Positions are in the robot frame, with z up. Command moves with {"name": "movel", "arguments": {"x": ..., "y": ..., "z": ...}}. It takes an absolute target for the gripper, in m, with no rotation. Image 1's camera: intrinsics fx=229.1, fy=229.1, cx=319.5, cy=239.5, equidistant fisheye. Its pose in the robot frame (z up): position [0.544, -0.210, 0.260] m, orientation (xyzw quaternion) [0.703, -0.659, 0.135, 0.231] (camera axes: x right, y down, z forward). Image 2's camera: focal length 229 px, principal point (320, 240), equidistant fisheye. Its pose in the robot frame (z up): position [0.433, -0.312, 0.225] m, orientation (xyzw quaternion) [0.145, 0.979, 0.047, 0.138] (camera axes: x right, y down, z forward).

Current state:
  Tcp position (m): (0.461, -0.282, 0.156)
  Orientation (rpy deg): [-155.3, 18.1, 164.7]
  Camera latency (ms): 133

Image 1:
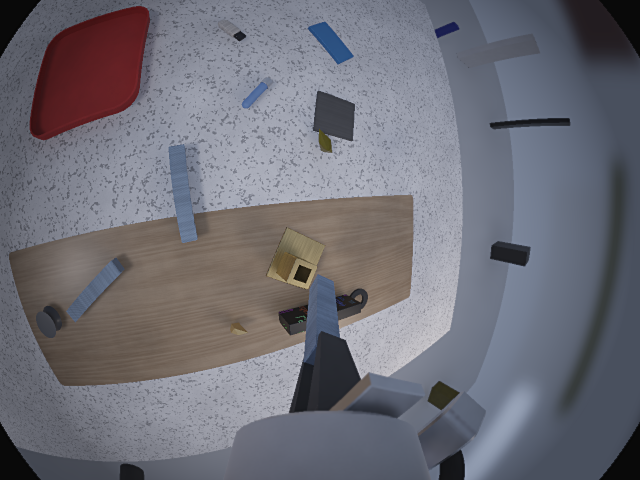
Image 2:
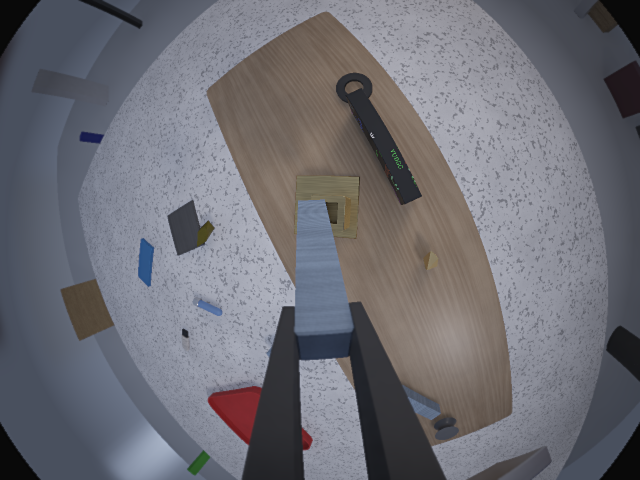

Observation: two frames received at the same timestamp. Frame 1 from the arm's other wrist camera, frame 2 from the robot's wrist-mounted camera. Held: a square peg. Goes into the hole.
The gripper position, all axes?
(0.461, -0.282, 0.156)
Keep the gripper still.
{"name": "movel", "arguments": {"x": 0.461, "y": -0.282, "z": 0.156}}
